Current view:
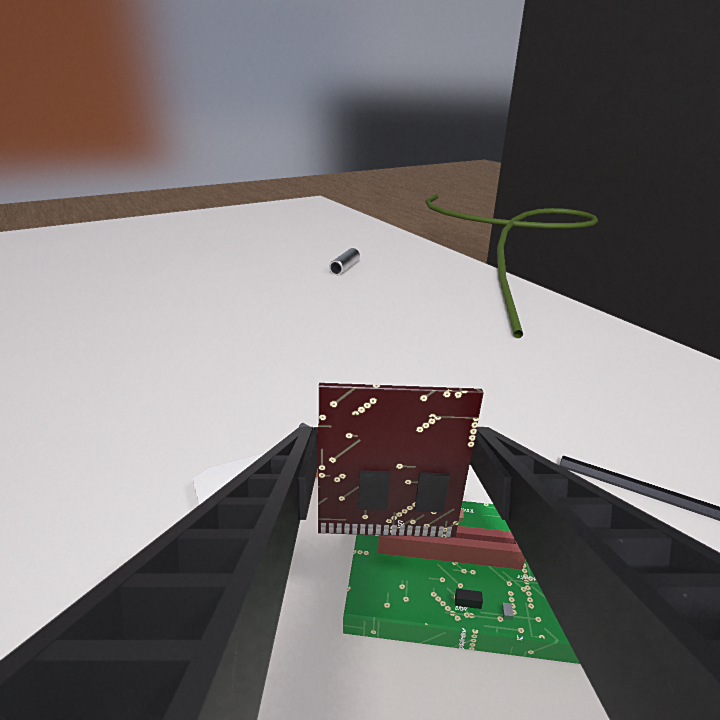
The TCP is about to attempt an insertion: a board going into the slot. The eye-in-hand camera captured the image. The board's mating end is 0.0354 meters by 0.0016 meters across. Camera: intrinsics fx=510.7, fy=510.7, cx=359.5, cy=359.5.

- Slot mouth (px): (451, 534)
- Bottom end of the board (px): (386, 533)
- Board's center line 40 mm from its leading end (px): (399, 406)
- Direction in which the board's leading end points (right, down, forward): [-0.04, 0.87, 0.50]
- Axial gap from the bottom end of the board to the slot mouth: 10.6 mm
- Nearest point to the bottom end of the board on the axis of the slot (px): (455, 507)
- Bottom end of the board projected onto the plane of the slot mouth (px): (384, 561)
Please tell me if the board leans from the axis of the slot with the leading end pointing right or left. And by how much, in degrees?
Left, 1 deg
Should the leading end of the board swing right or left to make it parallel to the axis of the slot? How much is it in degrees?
Right, 1 deg
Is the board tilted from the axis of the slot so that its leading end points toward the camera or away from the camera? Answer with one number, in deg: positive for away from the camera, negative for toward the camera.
0
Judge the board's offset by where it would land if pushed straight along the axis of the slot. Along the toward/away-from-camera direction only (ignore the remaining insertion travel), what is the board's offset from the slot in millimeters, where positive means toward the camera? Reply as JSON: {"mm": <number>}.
{"mm": 12.7}
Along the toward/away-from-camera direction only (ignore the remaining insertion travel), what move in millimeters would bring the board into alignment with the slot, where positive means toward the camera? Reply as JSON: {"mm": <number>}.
{"mm": -12.7}
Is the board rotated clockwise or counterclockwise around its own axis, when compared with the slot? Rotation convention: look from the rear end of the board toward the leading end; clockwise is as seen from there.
Counterclockwise
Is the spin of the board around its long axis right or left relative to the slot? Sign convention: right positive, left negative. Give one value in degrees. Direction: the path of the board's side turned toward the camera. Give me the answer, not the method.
+7
